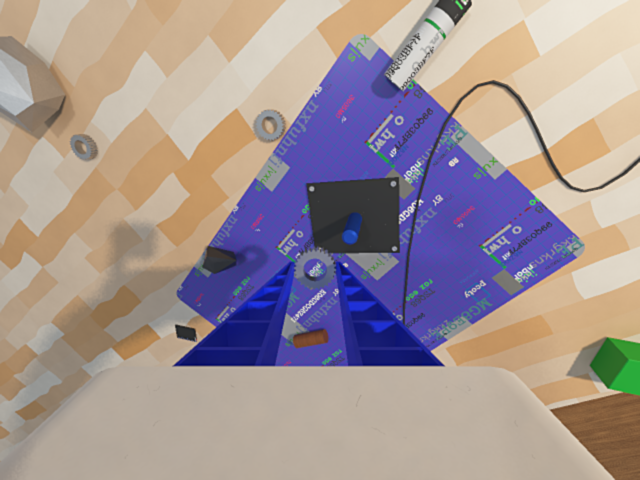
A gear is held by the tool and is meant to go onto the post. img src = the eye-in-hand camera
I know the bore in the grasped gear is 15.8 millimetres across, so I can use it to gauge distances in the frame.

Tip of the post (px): (349, 238)
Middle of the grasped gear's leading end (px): (315, 265)
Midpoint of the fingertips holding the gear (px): (315, 266)
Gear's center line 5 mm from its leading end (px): (315, 268)
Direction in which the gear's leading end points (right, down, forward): [0.00, -0.24, 0.97]
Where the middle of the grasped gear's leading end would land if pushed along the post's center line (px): (331, 231)
